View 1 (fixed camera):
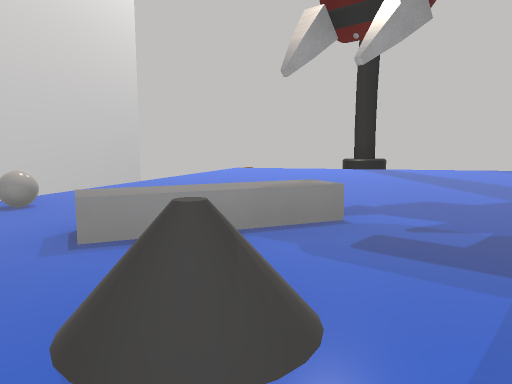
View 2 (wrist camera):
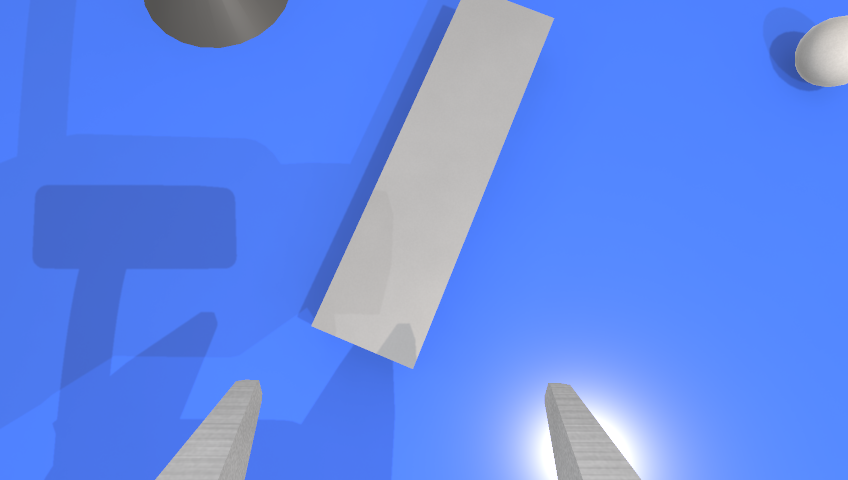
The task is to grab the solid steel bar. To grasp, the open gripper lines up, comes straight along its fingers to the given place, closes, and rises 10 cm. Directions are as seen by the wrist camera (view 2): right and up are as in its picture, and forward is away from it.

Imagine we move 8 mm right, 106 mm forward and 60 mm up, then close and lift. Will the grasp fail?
Yes
